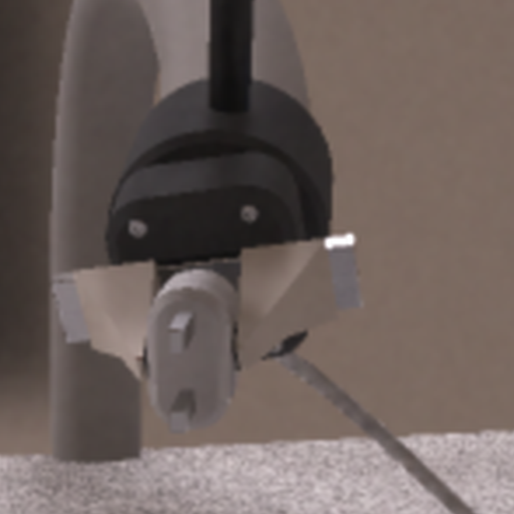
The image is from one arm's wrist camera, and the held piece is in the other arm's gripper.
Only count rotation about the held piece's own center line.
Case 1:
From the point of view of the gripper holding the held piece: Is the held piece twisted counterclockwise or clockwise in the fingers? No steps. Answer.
Counterclockwise
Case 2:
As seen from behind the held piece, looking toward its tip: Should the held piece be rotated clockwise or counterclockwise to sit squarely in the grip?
Clockwise
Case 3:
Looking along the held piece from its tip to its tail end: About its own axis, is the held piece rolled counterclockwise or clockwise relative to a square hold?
Clockwise
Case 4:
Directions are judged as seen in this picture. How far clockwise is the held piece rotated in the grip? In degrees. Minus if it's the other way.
9
